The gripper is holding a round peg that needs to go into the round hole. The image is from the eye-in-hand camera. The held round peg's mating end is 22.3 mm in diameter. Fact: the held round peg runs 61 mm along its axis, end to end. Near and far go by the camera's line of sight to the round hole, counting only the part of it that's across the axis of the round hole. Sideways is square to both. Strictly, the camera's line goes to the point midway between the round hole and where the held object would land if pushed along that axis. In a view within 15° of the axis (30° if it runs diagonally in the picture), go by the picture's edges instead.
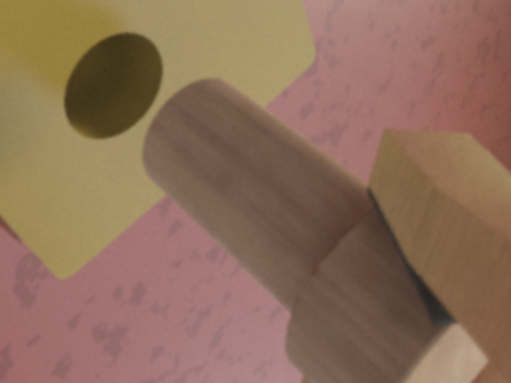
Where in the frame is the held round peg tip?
[194, 134]

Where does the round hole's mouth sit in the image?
[115, 87]

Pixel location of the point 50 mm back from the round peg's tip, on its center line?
[402, 312]

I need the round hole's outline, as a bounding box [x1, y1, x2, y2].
[64, 32, 162, 139]

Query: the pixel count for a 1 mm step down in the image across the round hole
5.2

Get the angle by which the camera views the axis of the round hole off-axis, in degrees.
44 deg

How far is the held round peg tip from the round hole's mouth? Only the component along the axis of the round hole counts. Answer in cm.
1.88 cm

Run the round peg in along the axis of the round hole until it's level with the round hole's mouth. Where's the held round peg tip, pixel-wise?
[133, 89]

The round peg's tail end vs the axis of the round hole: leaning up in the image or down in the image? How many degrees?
down, 1 deg

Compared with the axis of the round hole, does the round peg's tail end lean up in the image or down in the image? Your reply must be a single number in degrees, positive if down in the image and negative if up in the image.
1

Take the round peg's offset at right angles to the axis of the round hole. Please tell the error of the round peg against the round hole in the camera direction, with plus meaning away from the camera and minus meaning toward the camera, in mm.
+4.3 mm

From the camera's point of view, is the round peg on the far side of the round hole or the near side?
The far side

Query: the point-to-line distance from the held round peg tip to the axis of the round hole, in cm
0.47 cm
